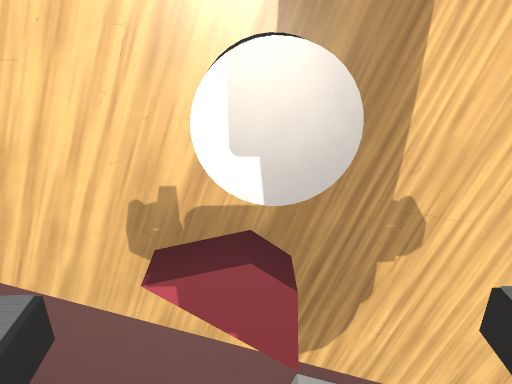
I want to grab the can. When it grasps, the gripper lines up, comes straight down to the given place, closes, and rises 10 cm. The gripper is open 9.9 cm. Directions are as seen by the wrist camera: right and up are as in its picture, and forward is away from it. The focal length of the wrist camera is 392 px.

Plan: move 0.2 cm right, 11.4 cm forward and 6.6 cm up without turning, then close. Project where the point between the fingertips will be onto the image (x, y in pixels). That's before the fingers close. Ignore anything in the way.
(266, 118)

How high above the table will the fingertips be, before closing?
2.2 cm

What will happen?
It's held firmly, and lifts cleanly.

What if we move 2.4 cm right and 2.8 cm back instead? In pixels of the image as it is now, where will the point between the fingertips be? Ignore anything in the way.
(426, 368)

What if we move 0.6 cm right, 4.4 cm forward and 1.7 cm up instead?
(282, 224)
